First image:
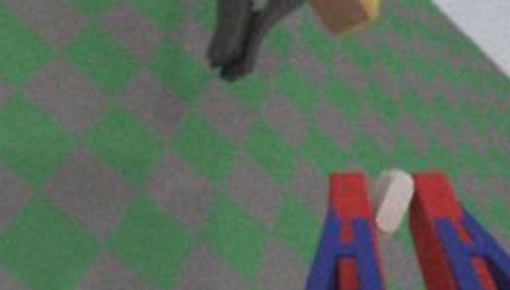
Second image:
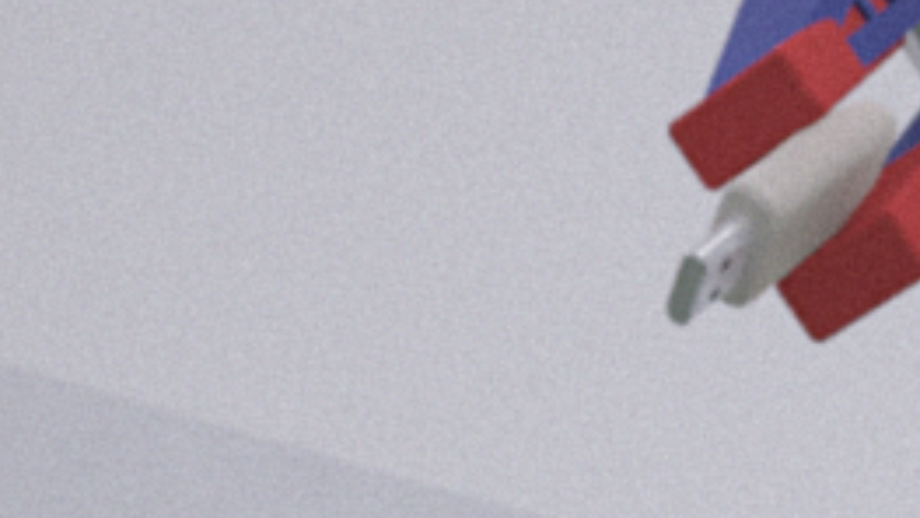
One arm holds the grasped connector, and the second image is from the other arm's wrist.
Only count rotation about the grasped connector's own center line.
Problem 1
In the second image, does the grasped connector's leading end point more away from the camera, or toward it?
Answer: toward
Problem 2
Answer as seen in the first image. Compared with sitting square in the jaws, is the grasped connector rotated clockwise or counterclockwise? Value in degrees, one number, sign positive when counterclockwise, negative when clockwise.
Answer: -26
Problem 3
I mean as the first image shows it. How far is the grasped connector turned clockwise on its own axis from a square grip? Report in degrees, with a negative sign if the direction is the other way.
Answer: 26
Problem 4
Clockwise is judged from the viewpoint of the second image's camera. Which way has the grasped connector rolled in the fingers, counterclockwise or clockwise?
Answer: counterclockwise
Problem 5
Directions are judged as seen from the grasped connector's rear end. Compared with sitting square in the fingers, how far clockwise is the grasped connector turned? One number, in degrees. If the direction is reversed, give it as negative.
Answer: 26
